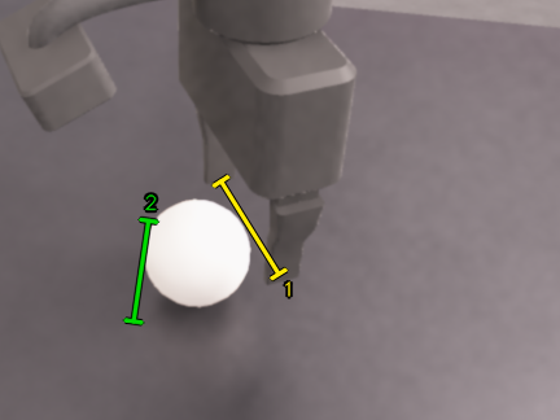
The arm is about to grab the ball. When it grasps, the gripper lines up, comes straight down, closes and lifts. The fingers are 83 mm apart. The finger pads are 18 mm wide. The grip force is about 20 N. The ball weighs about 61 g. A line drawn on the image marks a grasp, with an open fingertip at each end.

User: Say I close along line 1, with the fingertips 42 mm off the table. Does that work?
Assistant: No
